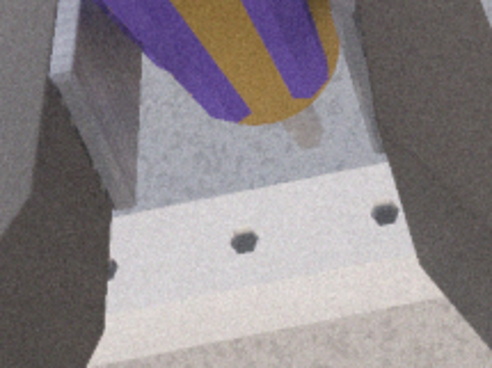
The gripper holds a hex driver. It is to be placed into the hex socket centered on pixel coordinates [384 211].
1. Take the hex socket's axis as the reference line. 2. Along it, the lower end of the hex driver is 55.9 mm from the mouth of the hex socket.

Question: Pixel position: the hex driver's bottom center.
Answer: [307, 133]
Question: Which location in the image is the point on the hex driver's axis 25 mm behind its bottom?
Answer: [290, 101]
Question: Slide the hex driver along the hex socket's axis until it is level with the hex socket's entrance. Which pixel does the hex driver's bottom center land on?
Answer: [342, 265]
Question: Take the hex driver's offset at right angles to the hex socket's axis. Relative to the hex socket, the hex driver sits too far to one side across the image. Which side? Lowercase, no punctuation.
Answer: left
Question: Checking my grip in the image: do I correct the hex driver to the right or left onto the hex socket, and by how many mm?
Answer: Right, 9.0 mm
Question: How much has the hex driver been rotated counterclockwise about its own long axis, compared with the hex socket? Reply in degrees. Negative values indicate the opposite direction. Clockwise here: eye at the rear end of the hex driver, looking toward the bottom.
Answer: -1
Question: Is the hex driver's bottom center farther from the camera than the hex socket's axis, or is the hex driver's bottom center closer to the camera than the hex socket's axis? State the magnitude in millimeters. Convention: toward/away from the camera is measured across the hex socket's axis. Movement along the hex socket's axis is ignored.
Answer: 7.7 mm closer
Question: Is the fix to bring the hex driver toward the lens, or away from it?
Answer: Away from the lens, 7.7 mm.
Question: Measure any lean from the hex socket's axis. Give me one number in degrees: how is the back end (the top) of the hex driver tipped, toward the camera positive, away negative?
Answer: +15°
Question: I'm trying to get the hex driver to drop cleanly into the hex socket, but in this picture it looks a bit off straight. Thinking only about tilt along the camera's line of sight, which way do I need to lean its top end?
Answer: Away from the camera
